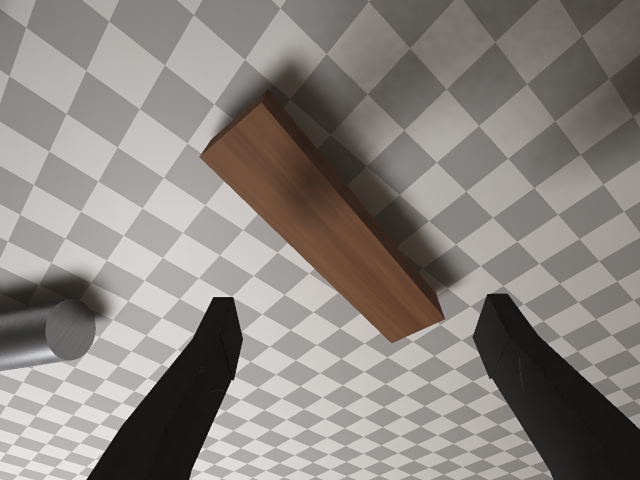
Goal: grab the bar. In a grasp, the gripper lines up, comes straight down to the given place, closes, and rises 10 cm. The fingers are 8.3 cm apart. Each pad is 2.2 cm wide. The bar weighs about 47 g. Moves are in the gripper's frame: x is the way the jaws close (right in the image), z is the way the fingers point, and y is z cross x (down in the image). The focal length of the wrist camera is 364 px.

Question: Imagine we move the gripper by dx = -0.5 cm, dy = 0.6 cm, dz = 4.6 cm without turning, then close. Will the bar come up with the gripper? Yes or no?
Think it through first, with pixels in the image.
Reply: Open fingertips: (248, 251) and (430, 248)
Their height above the table: 1.3 cm
Way in: clear.
The fingers overlap it by 0.5 cm from their tips.
Width at the pads: 4.7 cm
Once gripped, the pads press on it head-on.
Weight: about 47 g
Center of mass: (340, 239), 0.4 cm horizontally from the middle of where it's gripped
The pads can hold that.
Answer: Yes

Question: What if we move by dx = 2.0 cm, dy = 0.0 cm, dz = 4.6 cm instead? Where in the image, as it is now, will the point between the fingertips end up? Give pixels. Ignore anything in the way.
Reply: (396, 239)
